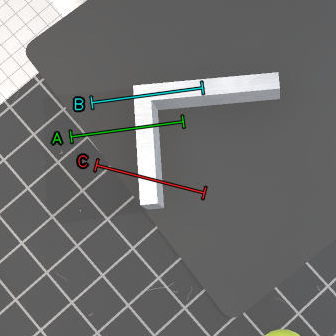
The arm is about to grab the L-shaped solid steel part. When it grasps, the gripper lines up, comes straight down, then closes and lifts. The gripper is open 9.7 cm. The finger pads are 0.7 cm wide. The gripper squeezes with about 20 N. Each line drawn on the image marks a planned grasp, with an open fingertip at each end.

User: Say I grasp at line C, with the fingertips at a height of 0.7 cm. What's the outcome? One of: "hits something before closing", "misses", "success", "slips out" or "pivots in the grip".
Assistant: pivots in the grip
